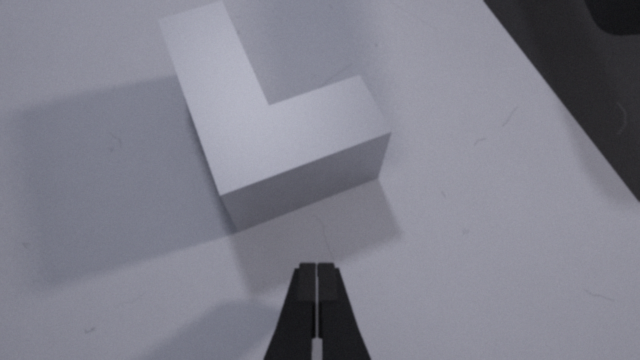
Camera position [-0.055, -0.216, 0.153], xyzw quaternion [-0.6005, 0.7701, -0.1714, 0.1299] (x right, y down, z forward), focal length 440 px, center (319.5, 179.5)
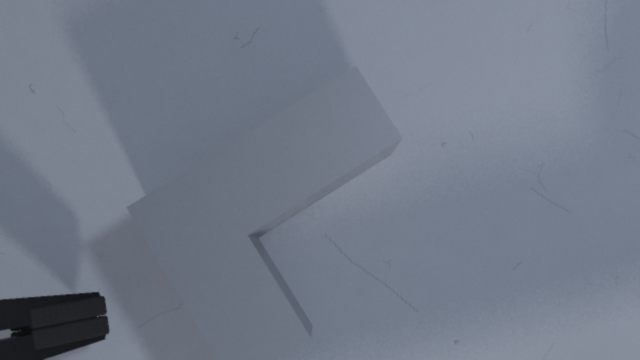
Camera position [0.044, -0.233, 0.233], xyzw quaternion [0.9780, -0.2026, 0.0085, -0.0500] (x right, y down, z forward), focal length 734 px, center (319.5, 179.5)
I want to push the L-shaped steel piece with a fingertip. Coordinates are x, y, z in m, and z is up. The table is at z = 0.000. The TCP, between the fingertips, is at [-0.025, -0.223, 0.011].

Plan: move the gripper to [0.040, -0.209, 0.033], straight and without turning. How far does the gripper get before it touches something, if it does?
About 0.024 m

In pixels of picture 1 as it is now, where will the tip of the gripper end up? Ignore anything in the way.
[228, 85]
